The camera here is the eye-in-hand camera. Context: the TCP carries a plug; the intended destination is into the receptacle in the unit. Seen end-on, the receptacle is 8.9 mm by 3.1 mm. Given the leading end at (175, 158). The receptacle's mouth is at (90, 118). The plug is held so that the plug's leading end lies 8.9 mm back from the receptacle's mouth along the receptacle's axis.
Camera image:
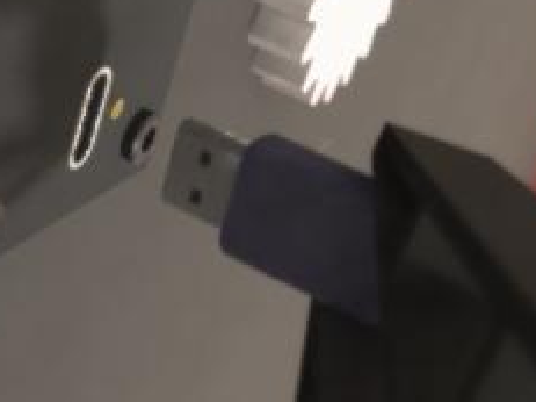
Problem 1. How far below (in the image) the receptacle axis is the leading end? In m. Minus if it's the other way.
0.0001
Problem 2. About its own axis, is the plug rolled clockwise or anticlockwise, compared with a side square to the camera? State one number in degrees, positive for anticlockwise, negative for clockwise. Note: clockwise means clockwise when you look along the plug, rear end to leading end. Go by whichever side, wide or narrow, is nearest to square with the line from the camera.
27
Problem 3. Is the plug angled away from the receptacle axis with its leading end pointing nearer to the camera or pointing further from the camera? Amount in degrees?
5 degrees further
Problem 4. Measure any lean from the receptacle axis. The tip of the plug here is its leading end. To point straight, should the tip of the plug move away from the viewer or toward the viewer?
toward
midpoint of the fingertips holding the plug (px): (398, 229)
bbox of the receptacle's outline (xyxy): [72, 72, 107, 163]
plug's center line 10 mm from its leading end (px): (274, 205)
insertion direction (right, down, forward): [-0.89, -0.36, 0.27]
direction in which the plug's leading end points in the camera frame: [-0.87, -0.34, 0.35]
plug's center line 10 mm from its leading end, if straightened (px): (277, 205)
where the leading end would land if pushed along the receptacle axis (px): (88, 119)
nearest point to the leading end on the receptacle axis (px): (176, 157)
